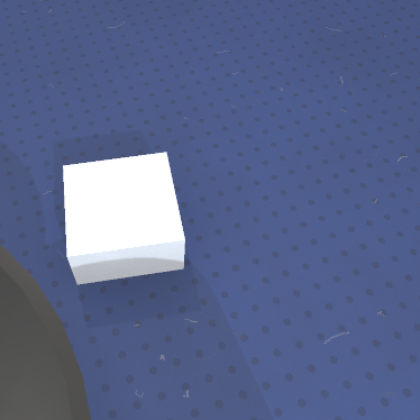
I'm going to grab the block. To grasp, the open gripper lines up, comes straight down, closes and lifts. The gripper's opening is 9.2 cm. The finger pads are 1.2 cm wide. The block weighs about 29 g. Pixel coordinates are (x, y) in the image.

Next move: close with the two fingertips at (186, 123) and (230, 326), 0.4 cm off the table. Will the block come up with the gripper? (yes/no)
no
